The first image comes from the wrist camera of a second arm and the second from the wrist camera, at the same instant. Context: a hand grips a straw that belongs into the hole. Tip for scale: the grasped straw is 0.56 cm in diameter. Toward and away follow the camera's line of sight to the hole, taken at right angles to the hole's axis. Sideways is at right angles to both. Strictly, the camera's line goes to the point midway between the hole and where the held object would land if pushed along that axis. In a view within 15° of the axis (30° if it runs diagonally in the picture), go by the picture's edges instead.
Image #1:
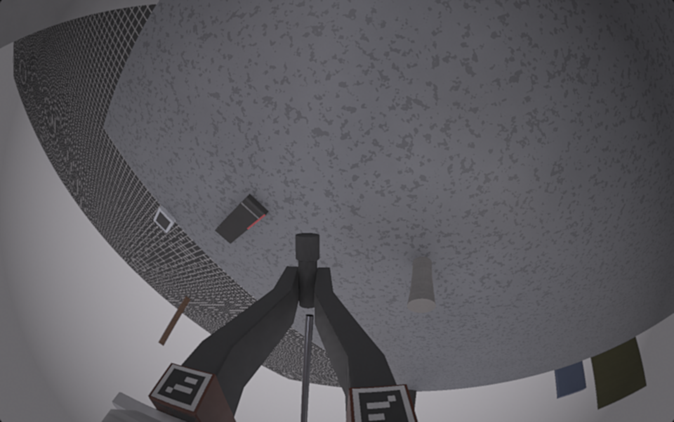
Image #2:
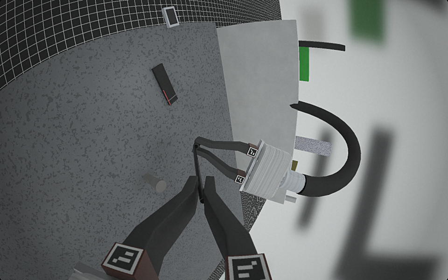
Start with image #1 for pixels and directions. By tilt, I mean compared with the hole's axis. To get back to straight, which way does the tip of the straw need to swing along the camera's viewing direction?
Toward the camera
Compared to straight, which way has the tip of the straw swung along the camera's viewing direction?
Away from the camera
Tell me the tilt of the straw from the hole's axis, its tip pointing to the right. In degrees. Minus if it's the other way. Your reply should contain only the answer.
+5
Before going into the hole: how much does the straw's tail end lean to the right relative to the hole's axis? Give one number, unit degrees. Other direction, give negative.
-5
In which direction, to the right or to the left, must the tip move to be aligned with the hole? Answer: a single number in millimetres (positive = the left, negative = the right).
+0.9
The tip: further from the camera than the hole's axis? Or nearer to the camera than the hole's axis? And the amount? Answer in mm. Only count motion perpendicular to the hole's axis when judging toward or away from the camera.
Further, 1.8 mm
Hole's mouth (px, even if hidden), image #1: (308, 304)
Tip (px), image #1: (309, 315)
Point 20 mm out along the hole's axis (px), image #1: (308, 330)
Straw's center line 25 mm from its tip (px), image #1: (307, 348)
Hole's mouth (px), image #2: (196, 146)
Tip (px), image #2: (194, 147)
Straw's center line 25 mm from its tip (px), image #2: (194, 152)
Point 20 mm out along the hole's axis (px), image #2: (194, 149)
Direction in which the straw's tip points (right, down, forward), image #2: [-0.21, -0.23, 0.95]
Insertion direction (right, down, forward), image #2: [-0.04, -0.23, 0.97]
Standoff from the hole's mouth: 9.1 mm
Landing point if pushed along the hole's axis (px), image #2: (194, 146)
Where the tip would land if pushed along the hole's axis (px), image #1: (309, 303)
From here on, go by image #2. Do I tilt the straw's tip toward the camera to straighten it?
Yes.
